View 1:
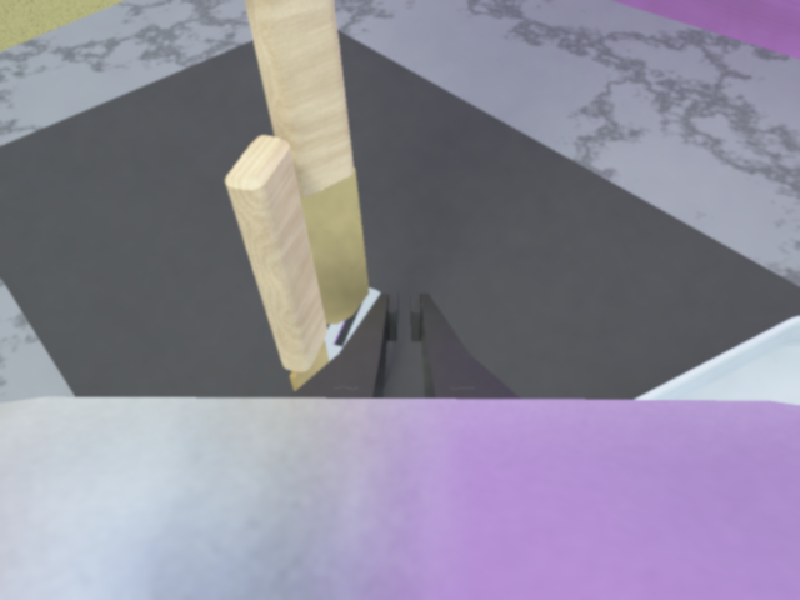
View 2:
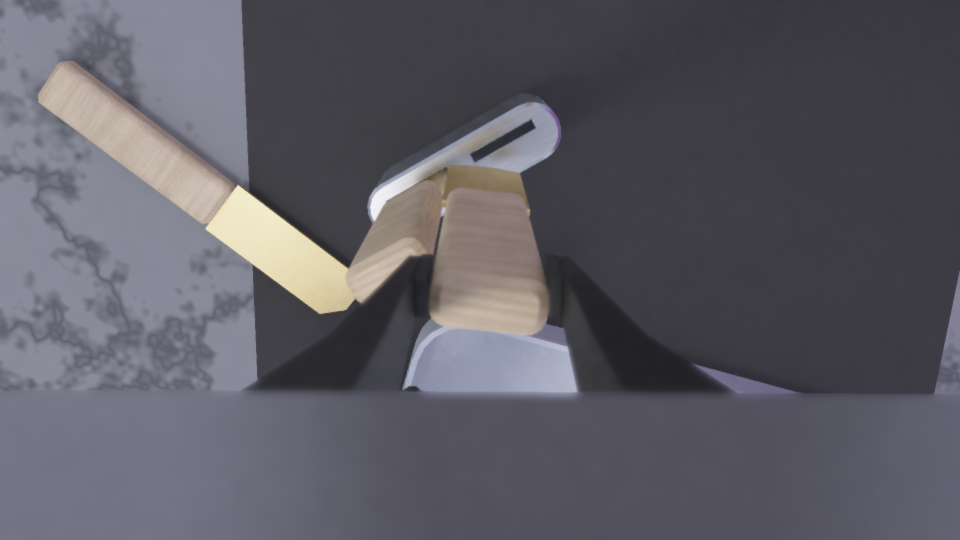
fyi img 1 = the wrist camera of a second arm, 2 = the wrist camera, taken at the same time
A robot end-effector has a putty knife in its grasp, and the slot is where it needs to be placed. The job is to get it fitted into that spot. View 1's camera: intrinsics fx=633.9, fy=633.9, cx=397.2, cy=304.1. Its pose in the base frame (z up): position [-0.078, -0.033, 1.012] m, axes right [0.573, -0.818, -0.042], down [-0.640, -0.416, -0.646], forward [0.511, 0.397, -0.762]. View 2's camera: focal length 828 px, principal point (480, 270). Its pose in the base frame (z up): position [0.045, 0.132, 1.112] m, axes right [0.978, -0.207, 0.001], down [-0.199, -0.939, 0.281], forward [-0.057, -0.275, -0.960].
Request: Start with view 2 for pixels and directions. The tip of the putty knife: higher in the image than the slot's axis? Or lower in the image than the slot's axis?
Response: lower
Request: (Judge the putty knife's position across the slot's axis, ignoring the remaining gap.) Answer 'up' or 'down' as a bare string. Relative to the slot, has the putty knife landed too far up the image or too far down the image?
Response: down
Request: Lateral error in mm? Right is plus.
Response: -7.2 mm
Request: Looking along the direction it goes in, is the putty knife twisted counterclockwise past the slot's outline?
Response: No.
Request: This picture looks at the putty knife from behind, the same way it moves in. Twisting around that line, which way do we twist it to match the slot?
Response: Counterclockwise.
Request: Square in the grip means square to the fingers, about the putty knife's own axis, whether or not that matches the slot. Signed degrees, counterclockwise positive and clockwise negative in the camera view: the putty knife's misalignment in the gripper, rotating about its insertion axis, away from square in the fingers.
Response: -6.5°
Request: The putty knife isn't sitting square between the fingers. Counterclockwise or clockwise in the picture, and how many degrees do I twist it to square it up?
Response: Counterclockwise, 6.5°
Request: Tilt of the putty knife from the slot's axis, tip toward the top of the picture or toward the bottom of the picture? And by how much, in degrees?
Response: 0.0 degrees
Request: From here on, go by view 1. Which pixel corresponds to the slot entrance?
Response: (349, 321)
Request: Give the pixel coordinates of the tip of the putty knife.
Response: (344, 319)
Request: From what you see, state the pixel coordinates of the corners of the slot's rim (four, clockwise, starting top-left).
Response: (355, 298), (363, 300), (342, 346), (334, 344)
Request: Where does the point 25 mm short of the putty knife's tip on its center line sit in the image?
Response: (337, 277)
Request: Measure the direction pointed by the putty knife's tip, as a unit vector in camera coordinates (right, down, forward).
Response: [0.04, 0.65, 0.76]
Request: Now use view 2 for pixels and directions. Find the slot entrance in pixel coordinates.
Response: (503, 141)
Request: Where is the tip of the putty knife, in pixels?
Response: (484, 168)
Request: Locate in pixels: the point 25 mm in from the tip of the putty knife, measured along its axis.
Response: (484, 180)
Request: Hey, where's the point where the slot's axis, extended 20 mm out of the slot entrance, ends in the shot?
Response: (504, 148)
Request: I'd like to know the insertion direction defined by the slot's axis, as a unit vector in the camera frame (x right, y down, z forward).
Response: [0.00, -0.28, 0.96]
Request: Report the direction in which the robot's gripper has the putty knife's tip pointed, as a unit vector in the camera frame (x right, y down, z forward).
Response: [0.00, -0.28, 0.96]
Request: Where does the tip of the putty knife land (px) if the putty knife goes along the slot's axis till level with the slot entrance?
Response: (483, 161)
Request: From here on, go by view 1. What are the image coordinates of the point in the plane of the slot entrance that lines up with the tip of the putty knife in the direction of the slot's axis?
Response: (347, 341)
